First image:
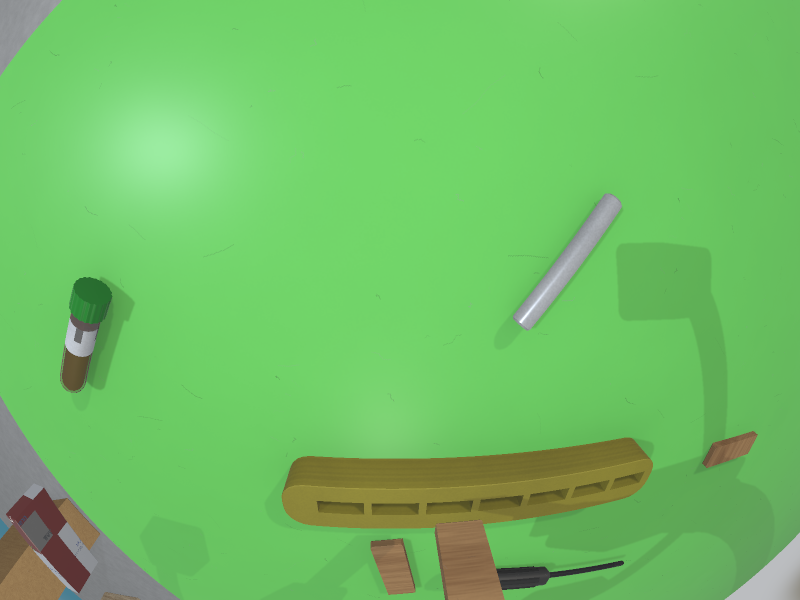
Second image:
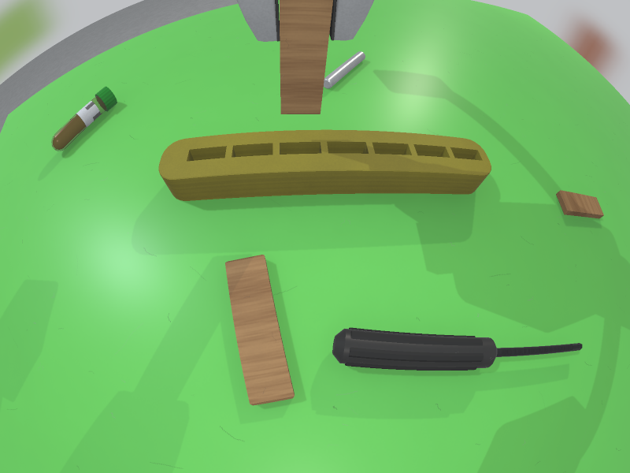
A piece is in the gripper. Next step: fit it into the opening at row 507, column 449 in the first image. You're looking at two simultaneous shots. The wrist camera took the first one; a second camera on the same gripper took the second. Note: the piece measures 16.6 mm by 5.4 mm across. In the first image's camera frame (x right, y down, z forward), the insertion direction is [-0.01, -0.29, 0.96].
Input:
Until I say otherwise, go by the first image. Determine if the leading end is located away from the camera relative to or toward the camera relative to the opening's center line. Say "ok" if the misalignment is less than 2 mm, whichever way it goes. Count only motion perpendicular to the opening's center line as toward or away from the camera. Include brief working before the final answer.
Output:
The first image: leading end at (457, 524), opening at (449, 507)
The second image: leading end at (300, 111), opening at (300, 147)
Let g be the gap along the axis, d the offset away from the first image's camera, and s the offset to the right in the first image
s ≈ 1.9 mm
In the first image it looks 7.0 mm out along the axis: 0.77 g + 0.64 d - 0.01 s = 7.0
In the second image it looks 16.0 mm out along the axis: 0.69 g - 0.69 d + 0.2 s = 16.0
Solving: g = 15.3 mm, d = -7.4 mm
Answer: Toward
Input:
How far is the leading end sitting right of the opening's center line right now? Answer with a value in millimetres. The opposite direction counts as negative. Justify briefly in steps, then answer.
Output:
Leading end at (457, 524), opening at (449, 507)
Gap along the axis ≈ 15.2 mm
Pushed straight in, it lands at (452, 495)
Its miss has a component of 4.8 px right
Scale that way ≈ 2.53 px/mm
Offset = 4.8 / 2.53 = 1.9 mm
Answer: 1.9
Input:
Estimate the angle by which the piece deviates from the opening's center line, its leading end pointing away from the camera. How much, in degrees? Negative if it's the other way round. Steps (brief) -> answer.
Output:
Leading end at (457, 524)
30 mm back along its center line: (473, 594)
If it were straight, that would be at (471, 594)
The difference has a component of 0.2 px away from the camera
At about 1.25 px/mm, that's 0.2 / 1.25 = 0.2 mm
Its tail end leans asin(0.2 / 30) = 0° that way
Answer: 0
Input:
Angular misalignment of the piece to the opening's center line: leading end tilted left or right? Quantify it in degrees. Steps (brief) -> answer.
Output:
Leading end at (457, 524)
30 mm back along its center line: (473, 594)
If it were straight, that would be at (471, 594)
The difference has a component of 2.0 px right
At about 3.31 px/mm, that's 2.0 / 3.31 = 0.6 mm
Its tail end leans asin(0.6 / 30) = 1° that way, so its leading end points left
Answer: Left, 1°
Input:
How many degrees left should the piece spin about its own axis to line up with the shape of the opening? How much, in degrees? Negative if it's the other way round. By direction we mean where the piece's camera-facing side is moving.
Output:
0
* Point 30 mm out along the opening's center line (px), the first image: (460, 568)
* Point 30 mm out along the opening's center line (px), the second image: (301, 94)
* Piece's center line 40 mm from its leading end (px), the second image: (304, 26)
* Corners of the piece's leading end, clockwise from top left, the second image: (282, 109), (317, 108), (318, 114), (282, 114)
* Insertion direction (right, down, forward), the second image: [-0.03, 0.43, 0.90]
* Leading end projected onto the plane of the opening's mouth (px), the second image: (300, 136)
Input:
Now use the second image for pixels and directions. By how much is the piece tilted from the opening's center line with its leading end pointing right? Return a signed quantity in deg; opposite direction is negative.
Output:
-1
